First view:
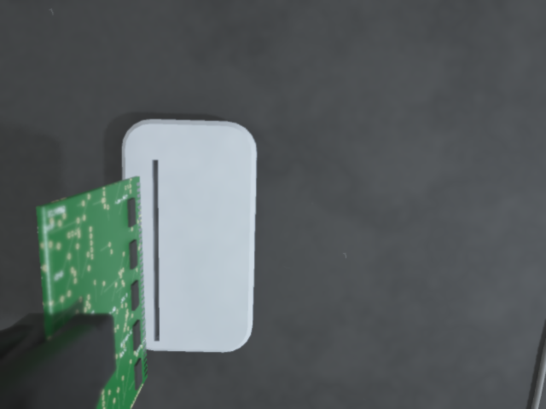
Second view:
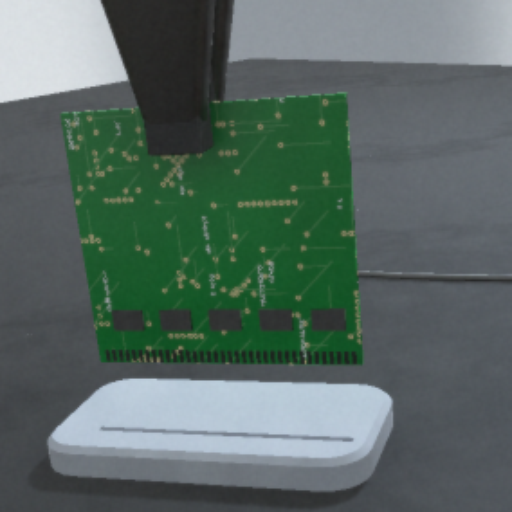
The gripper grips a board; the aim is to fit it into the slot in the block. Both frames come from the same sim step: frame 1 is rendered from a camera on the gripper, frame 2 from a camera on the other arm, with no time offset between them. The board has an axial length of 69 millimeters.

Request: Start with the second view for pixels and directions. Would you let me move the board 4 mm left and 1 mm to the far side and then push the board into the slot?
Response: Yes. It's already straight, so go ahead.
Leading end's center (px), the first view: (141, 279)
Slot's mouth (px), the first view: (155, 253)
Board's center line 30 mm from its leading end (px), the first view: (113, 311)
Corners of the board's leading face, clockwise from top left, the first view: (135, 180), (140, 180), (147, 372), (143, 372)
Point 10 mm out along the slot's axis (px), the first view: (149, 259)
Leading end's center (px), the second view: (227, 363)
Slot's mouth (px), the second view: (221, 433)
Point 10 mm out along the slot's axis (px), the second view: (217, 401)
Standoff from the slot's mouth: 21 mm
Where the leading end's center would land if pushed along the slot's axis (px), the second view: (235, 434)
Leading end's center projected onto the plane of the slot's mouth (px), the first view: (156, 263)
